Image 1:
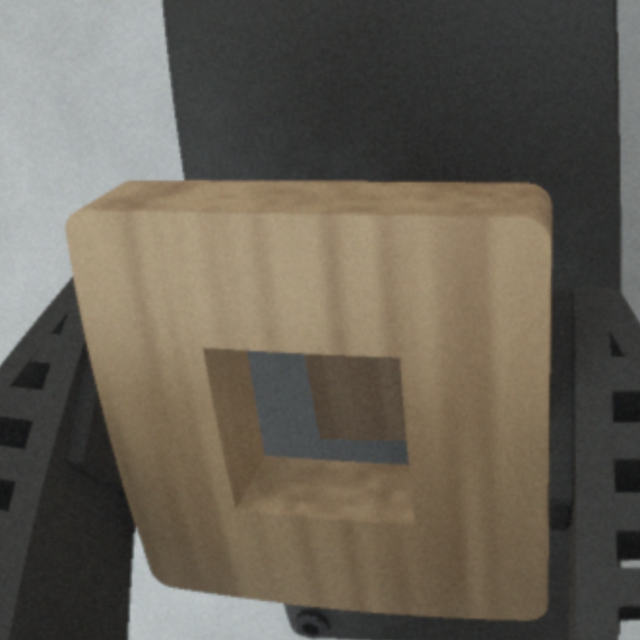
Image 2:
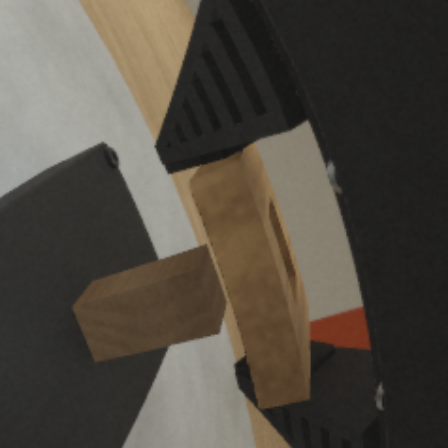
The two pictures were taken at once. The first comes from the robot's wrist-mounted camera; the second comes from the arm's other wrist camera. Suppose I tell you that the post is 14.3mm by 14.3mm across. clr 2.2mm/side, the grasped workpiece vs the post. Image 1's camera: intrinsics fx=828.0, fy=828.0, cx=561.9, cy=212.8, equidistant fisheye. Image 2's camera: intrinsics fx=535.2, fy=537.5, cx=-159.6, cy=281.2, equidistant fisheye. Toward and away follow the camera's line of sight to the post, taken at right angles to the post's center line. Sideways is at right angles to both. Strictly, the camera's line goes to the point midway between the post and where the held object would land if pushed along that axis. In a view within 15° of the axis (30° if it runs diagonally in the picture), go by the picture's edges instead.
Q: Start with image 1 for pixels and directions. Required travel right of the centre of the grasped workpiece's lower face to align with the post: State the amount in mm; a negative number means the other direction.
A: 3.4
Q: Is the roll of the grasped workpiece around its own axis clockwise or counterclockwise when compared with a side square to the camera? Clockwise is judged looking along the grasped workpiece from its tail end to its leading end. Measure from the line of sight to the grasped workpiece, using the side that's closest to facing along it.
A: counterclockwise
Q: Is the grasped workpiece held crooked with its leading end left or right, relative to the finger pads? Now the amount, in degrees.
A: 0°
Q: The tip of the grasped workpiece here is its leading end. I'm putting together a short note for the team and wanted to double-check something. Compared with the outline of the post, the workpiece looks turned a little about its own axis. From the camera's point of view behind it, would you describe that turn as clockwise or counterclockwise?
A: Clockwise
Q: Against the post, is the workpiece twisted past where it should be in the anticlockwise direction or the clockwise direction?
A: clockwise
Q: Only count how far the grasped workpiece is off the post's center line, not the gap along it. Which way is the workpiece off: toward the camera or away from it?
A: Toward the camera, 2.5 mm.
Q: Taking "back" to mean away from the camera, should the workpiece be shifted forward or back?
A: back
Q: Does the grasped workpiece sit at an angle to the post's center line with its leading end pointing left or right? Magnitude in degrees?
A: 0°
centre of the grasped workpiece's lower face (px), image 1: [335, 387]
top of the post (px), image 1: [370, 387]
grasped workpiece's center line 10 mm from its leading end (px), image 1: [310, 440]
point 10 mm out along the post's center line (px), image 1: [351, 435]
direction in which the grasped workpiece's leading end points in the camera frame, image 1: [0.00, -0.31, 0.95]
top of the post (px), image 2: [213, 287]
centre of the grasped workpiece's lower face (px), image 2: [241, 262]
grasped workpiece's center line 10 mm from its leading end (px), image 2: [283, 248]
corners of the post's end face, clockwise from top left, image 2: [206, 243], [226, 302], [219, 333], [197, 269]
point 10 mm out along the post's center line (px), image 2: [256, 274]
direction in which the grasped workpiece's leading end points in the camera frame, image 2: [-0.57, 0.27, 0.78]
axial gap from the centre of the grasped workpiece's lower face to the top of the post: 6.8 mm
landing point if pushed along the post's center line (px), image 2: [212, 271]
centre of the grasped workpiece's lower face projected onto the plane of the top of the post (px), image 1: [349, 357]
